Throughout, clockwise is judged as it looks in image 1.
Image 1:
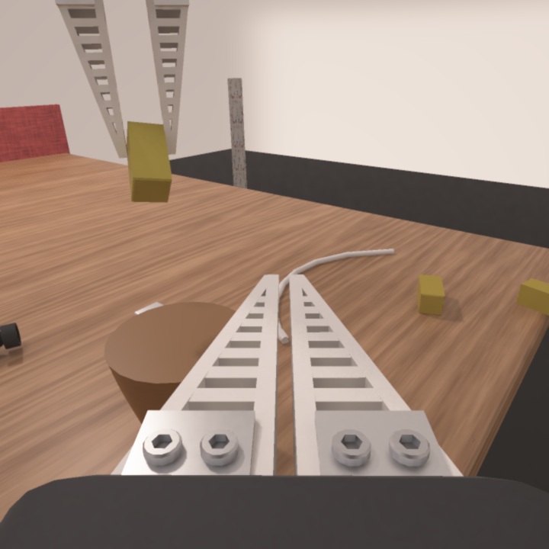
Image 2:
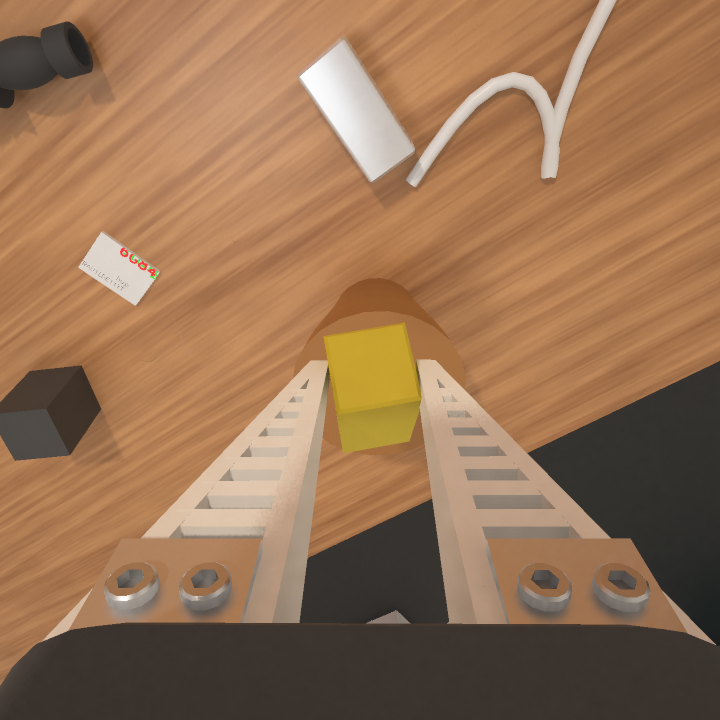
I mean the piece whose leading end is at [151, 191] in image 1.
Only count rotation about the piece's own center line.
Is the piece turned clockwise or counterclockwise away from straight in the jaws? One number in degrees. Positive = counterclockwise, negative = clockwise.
-10.4

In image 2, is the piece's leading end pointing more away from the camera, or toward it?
Away

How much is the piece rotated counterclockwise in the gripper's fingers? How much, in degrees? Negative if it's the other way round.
-10.4
